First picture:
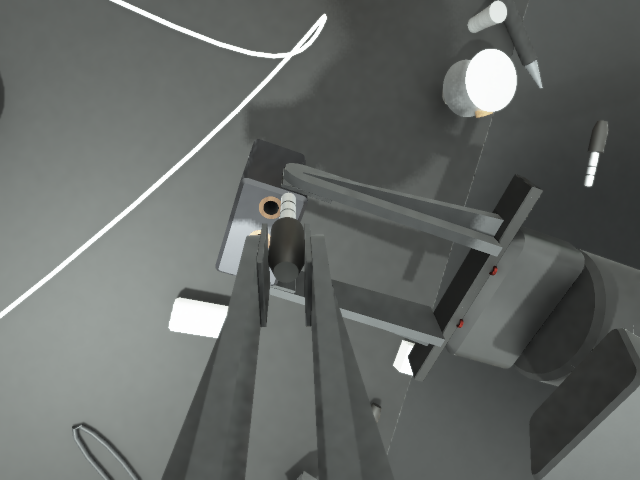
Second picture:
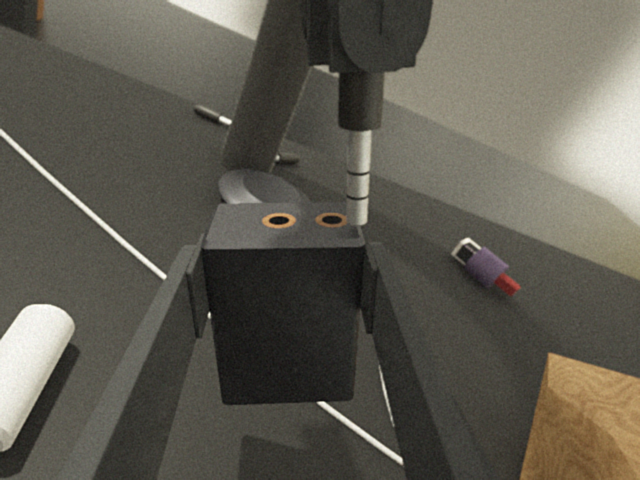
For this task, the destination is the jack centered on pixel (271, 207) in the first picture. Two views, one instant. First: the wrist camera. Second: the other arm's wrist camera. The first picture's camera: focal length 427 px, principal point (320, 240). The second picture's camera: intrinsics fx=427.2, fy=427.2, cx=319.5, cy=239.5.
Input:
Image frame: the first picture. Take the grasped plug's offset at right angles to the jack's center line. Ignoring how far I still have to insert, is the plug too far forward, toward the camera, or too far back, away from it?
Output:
It's too far forward.

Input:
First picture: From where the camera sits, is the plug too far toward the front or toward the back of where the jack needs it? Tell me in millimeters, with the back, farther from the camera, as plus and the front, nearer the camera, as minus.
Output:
-5.6 mm

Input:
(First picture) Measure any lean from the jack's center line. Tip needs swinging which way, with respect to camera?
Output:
Away from the camera.

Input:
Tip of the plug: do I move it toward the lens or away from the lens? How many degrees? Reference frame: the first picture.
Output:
Away from the lens, 2°
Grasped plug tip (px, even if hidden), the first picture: (288, 198)
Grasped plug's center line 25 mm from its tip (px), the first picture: (287, 225)
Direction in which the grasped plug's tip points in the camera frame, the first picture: [-0.05, -0.48, 0.87]
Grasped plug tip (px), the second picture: (356, 223)
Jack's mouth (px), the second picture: (331, 219)
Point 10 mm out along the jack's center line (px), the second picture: (332, 190)
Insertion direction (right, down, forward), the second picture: [-0.01, 0.88, 0.48]
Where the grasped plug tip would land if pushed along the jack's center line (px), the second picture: (356, 227)
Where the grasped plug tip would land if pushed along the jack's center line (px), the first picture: (288, 197)

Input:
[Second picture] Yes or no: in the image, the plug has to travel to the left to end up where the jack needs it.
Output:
Yes

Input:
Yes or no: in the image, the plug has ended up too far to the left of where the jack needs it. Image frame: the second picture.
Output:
No
